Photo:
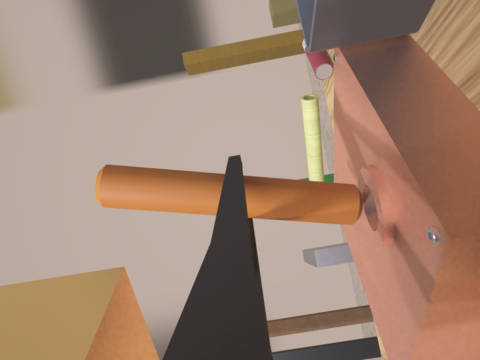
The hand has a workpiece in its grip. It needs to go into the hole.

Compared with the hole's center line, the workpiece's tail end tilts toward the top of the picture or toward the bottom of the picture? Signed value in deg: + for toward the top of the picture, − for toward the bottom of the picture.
13.5

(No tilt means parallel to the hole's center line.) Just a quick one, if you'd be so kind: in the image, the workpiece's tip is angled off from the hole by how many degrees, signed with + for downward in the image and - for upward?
+13.5°

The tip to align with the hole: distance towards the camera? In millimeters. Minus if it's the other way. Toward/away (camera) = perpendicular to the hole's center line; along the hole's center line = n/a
3

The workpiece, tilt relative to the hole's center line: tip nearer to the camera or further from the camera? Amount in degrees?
9.6° further

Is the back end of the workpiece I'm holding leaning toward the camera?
Yes.

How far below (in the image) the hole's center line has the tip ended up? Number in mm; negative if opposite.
-2

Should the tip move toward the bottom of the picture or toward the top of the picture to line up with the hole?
down

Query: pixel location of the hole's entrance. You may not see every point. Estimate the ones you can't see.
[369, 207]

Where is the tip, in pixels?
[356, 205]

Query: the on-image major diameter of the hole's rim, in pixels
47

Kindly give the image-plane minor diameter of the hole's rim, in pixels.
12

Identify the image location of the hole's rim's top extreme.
[365, 184]

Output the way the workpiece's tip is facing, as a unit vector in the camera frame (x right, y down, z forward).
[0.99, 0.08, 0.08]

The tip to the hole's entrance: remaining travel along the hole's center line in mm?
4 mm

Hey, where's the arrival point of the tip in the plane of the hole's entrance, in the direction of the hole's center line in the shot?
[366, 203]
